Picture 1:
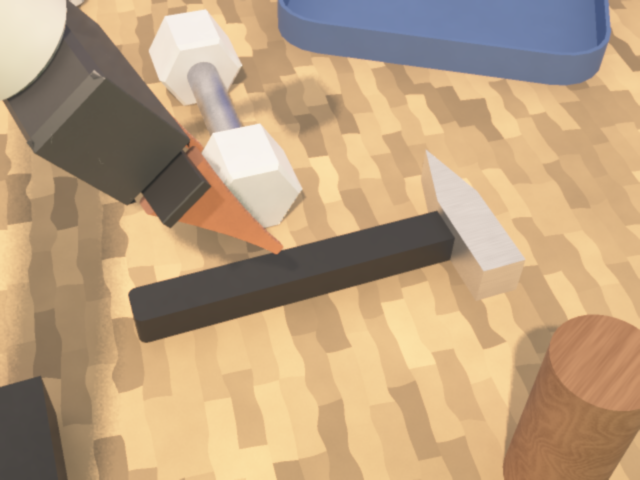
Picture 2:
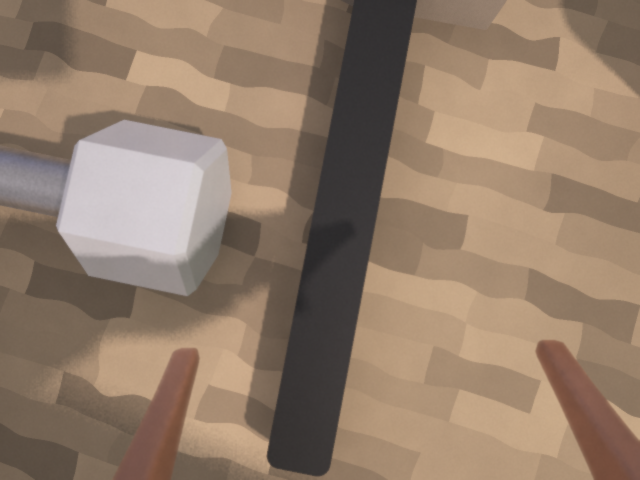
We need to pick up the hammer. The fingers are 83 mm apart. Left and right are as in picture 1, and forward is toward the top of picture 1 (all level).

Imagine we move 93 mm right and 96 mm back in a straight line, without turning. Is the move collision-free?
Yes
